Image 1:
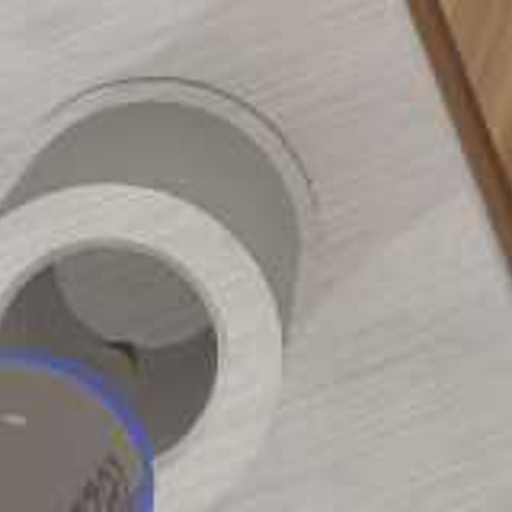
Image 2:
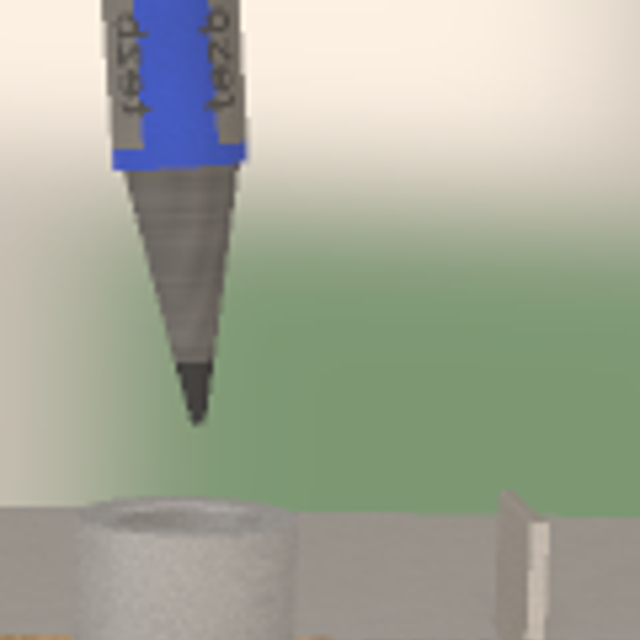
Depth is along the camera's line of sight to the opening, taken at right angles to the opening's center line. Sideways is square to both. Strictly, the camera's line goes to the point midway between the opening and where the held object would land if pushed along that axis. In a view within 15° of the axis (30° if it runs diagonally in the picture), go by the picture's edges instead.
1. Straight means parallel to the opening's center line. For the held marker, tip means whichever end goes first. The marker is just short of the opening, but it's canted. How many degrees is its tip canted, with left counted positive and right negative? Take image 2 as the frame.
-5°

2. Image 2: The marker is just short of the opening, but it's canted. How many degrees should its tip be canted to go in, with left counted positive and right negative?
+5°

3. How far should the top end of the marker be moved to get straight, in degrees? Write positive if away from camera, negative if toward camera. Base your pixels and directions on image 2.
+2°

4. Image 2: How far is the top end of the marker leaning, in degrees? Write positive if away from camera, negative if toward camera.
-2°

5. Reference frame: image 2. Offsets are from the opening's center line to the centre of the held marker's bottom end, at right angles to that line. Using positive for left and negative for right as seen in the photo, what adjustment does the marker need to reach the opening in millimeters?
+1.1 mm

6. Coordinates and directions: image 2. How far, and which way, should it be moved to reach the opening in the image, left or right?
1.1 mm left

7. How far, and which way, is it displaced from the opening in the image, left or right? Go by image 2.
1.1 mm right

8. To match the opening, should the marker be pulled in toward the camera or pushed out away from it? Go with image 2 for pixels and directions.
Pulled in

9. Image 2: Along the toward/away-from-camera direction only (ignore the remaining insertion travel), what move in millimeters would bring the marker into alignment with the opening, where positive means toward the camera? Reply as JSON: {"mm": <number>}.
{"mm": 4.8}
